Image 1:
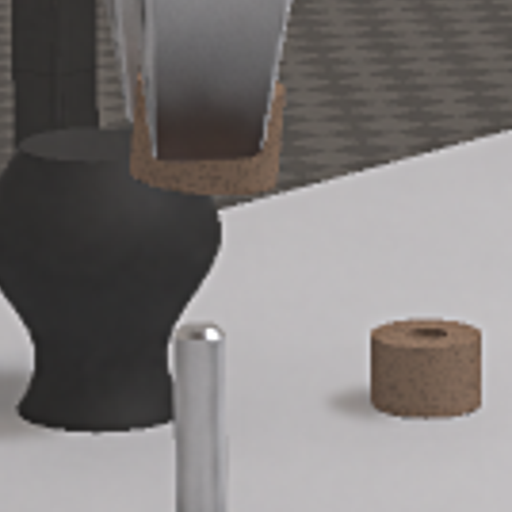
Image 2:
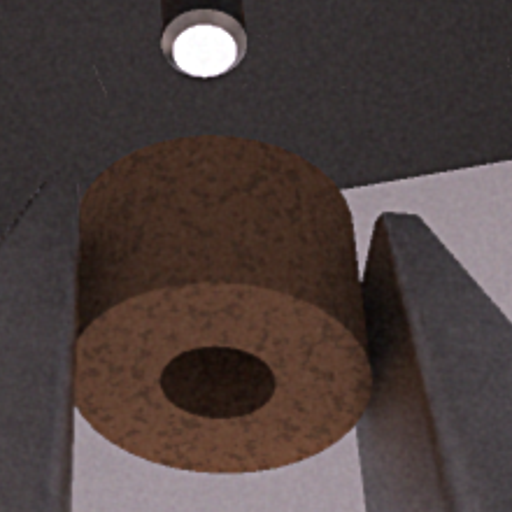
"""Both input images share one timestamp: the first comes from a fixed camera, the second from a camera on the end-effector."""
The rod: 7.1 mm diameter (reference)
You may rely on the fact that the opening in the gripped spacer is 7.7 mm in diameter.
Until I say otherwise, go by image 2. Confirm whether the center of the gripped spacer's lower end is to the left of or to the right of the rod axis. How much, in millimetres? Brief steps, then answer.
Leading end at x=212, y=230, rod at x=204, y=51
Gap along the axis ≈ 20.7 mm
Pushed straight on, it lands at x=202, y=58
Its miss has a component of 2.5 px to the left
Scale that way ≈ 12.09 px/mm
Offset = 2.5 / 12.09 = 0.2 mm
Answer: 0.2 mm left
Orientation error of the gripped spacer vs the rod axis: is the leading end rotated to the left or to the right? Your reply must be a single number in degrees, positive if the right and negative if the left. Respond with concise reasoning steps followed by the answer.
Leading end at x=212, y=230
10 mm back along its center line: x=216, y=342
If it were straight, that would be at x=219, y=333
The difference has a component of 3.3 px to the left
At about 14.83 px/mm, that's 3.3 / 14.83 = 0.2 mm
Its back end leans asin(0.2 / 10) = 1° that way, so its leading end points to the right
Answer: +1
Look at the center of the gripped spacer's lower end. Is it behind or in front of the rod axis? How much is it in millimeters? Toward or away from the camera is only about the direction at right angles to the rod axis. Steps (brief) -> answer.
Image 2: leading end at x=212, y=230, rod at x=204, y=51
Image 1: leading end at x=203, y=178, rod at x=199, y=326
Let g be the gap along the axis, d the offset away from image 2's camera, and s the offset to the right in image 2
s ≈ -0.2 mm
In image 2 it looks 13.1 mm out along the axis: 0.6 g + 0.8 d = 13.1
In image 1 it looks 20.0 mm out along the axis: 0.97 g + 0.08 d + 0.24 s = 20.0
Solving: g = 20.6 mm, d = 0.9 mm
Answer: 0.9 mm behind
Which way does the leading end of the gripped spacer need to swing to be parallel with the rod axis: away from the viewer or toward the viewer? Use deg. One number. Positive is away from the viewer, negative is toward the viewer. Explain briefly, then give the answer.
Leading end at x=212, y=230
10 mm back along its center line: x=216, y=342
If it were straight, that would be at x=219, y=333
The difference has a component of 9.7 px away from the viewer
At about 10.58 px/mm, that's 9.7 / 10.58 = 0.9 mm
Its back end leans asin(0.9 / 10) = 5° that way, so its leading end points toward the viewer
Answer: +5
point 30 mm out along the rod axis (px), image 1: x=196, y=112
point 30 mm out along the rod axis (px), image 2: x=221, y=317
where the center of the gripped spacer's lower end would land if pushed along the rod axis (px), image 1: x=204, y=326
